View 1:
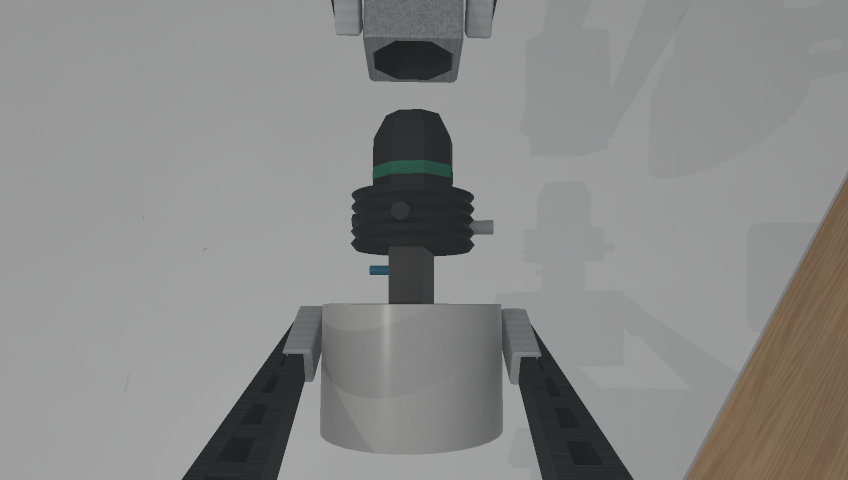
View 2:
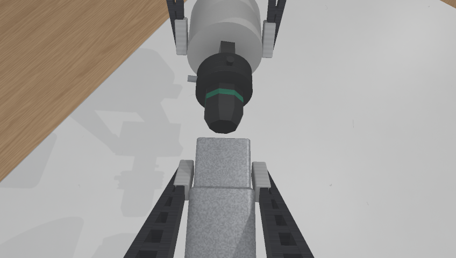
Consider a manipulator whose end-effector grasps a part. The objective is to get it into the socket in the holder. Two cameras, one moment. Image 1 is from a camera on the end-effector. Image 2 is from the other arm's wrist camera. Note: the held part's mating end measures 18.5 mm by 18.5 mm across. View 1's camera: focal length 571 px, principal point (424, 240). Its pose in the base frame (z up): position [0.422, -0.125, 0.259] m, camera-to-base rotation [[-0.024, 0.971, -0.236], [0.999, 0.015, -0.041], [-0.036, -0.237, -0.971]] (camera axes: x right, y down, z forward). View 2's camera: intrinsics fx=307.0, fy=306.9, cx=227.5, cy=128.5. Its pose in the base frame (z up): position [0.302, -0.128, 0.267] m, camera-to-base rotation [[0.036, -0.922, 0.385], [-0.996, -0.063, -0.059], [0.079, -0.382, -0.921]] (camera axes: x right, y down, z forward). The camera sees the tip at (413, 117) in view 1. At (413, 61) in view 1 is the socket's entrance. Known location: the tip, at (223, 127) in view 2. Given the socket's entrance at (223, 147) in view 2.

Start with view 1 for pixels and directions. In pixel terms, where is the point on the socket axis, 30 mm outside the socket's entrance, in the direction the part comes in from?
(411, 180)
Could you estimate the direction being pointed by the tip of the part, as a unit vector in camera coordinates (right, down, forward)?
[0.00, -0.99, 0.11]
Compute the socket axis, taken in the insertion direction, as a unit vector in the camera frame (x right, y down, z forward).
[0.01, -0.98, 0.18]
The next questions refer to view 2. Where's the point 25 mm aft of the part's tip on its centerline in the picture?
(224, 86)
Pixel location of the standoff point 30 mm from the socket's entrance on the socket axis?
(224, 91)
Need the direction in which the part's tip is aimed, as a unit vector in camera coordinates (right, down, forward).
[-0.01, 0.87, -0.50]
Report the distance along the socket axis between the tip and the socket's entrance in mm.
12.7 mm
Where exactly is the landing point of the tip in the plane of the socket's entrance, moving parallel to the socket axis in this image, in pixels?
(222, 151)
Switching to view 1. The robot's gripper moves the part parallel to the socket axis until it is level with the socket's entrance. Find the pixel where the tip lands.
(414, 70)
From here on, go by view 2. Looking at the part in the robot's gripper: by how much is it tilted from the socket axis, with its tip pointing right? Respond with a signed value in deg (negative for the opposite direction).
0
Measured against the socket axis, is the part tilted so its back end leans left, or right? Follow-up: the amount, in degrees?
0 degrees
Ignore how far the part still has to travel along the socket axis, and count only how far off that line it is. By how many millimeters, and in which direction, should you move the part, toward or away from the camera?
4.4 mm toward the camera
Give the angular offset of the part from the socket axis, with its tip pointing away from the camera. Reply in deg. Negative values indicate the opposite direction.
-4
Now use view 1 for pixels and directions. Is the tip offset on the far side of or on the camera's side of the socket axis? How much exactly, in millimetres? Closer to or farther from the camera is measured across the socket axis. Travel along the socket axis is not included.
Far side, 4.4 mm
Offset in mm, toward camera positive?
-4.4 mm
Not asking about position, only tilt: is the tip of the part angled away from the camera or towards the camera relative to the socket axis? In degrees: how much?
Towards, 4 degrees
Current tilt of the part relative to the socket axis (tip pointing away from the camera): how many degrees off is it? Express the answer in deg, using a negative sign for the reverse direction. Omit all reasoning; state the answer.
-4
